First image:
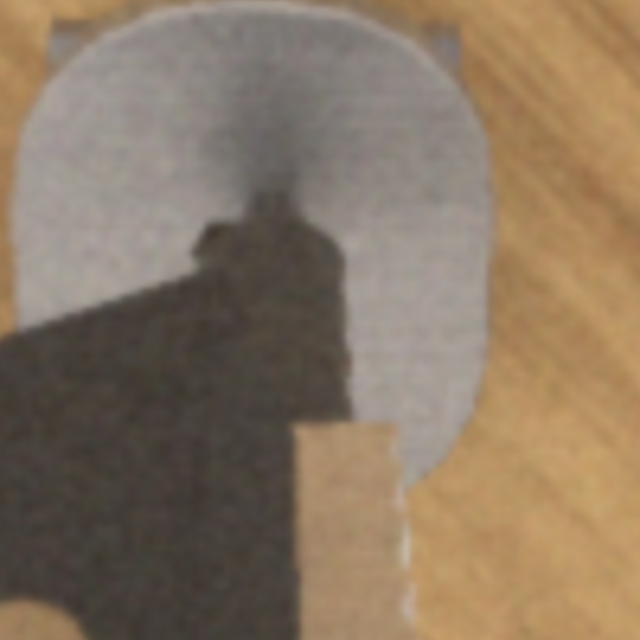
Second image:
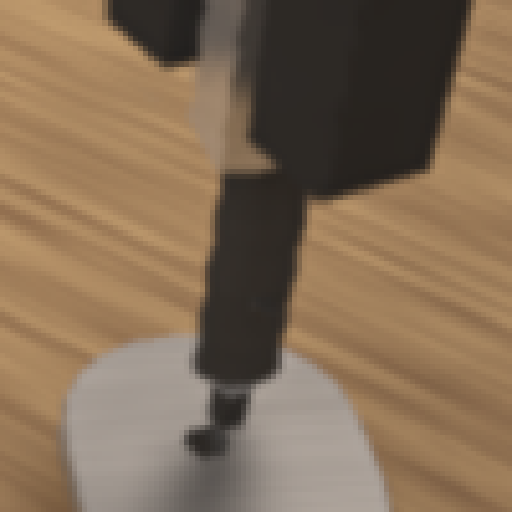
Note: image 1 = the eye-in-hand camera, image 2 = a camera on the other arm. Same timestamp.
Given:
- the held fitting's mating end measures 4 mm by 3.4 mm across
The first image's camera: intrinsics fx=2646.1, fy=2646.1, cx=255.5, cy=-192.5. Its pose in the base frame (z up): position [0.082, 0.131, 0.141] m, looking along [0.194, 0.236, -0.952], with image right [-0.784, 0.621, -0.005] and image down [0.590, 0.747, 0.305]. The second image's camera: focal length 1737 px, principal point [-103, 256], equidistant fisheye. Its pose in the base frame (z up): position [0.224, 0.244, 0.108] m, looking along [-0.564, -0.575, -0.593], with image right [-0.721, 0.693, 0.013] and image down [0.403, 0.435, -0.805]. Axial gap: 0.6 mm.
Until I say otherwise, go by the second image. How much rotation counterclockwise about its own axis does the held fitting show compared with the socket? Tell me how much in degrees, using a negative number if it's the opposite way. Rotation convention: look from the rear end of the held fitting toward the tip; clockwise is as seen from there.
4
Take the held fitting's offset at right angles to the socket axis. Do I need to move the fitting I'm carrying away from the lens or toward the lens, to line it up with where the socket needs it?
I need to move it toward the lens.
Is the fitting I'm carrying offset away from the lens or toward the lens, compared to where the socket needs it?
It's offset away from the lens.
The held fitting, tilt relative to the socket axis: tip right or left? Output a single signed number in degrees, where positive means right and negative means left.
0
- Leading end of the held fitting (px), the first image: [271, 217]
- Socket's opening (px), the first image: [230, 251]
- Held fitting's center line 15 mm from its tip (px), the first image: [271, 352]
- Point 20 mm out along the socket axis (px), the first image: [224, 440]
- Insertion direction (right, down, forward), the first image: [0.01, -0.31, 0.95]
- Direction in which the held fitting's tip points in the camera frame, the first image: [0.01, -0.31, 0.95]
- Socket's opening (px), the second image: [207, 441]
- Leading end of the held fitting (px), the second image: [226, 416]
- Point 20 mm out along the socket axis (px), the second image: [237, 257]
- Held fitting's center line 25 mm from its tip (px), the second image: [266, 182]
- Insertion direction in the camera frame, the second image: [-0.01, 0.81, 0.59]
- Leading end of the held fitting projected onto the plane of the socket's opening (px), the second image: [225, 421]
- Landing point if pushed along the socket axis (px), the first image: [271, 213]
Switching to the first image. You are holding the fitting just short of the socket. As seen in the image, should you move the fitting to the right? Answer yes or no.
No
